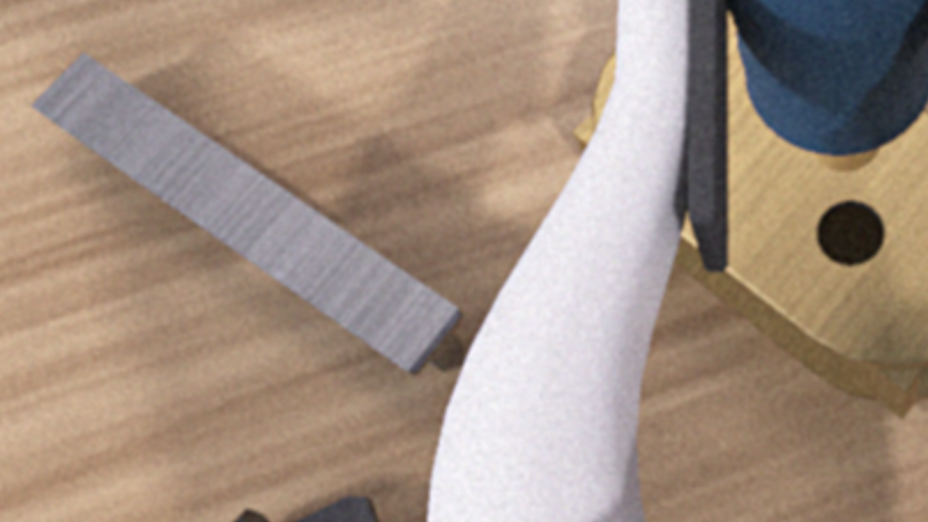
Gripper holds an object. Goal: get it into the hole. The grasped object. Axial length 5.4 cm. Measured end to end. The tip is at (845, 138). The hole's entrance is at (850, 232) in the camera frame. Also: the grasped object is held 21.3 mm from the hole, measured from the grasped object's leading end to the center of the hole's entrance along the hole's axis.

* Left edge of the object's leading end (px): (809, 140)
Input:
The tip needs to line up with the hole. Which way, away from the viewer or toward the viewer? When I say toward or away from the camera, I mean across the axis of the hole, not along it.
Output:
Toward
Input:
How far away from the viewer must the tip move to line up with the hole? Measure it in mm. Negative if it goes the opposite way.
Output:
-3.5
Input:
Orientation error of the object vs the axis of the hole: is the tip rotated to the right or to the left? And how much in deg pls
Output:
0.6 deg right
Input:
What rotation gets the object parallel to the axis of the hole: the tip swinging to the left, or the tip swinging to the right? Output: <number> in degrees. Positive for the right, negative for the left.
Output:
-0.6
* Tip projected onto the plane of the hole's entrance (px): (847, 206)
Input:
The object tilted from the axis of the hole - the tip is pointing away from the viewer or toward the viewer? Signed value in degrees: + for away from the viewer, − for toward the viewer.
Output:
0.1
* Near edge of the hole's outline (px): (852, 266)
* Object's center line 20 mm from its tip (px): (839, 58)
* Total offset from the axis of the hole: 3.5 mm
